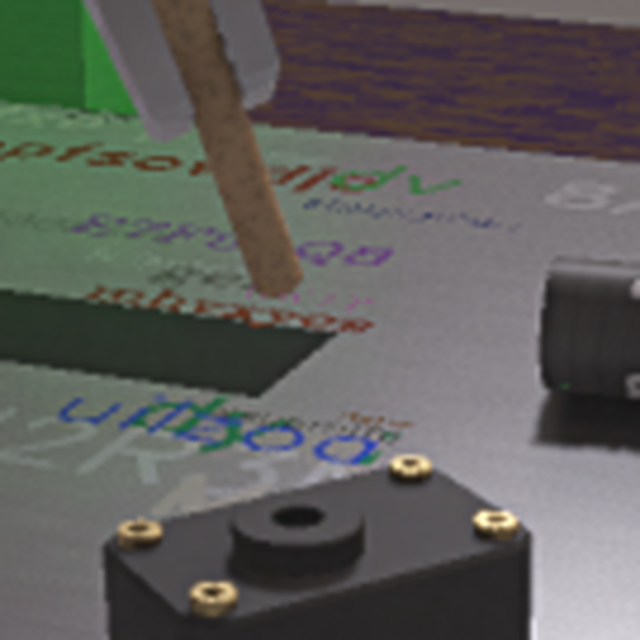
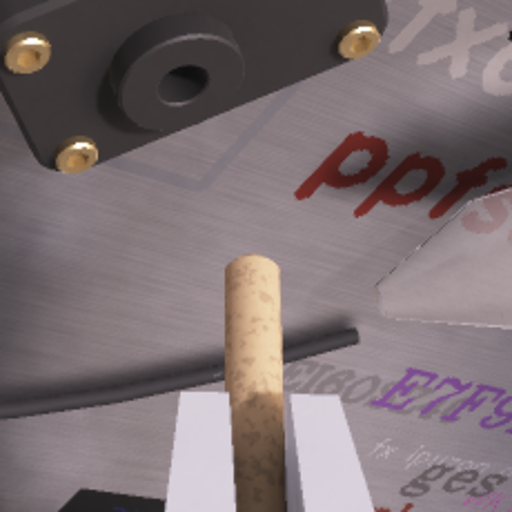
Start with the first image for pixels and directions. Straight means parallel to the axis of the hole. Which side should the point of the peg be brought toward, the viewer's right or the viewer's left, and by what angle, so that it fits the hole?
The viewer's left, 17°

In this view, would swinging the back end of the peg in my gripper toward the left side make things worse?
Yes

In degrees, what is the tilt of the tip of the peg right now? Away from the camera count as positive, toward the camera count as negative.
+8°

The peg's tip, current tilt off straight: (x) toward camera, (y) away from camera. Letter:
y

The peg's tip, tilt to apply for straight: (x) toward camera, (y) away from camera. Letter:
x

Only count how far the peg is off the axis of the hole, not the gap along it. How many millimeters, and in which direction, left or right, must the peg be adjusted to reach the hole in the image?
1.4 mm, right

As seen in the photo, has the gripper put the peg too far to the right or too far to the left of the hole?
It has put it too far to the left.

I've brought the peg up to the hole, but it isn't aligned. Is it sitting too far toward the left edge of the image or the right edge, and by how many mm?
The left edge, 1.4 mm
